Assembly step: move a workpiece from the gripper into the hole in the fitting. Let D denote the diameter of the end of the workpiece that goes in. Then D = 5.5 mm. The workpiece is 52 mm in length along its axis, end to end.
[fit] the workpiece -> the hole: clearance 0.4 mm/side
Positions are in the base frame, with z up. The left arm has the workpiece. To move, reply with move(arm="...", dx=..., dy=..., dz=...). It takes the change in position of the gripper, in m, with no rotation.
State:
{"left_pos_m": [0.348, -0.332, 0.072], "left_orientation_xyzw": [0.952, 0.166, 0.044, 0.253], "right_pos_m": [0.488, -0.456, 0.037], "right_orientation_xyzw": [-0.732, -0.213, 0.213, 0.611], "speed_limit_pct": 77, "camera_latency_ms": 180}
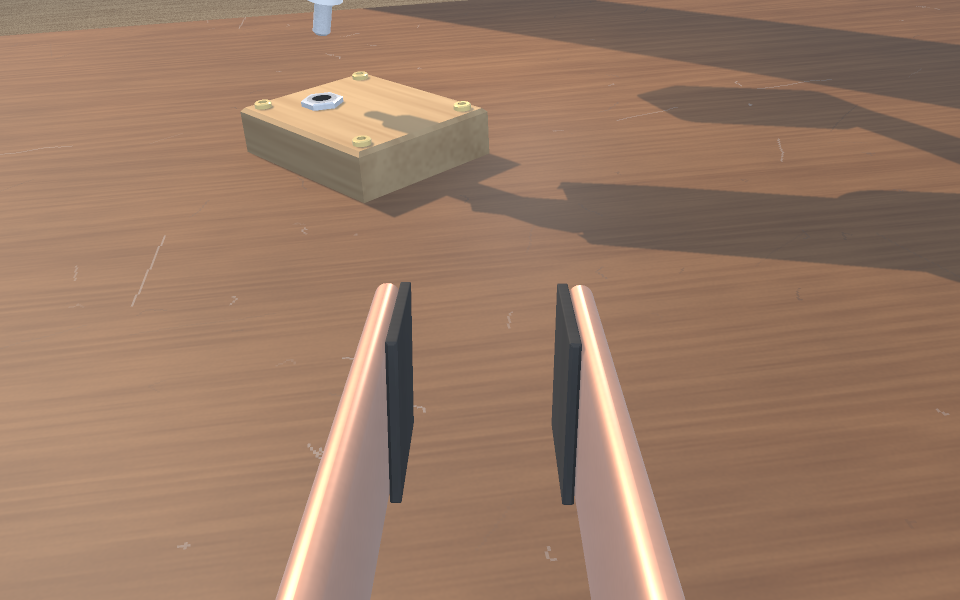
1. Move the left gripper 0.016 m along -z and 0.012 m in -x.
move(arm="left", dx=-0.012, dy=0.000, dz=-0.016)
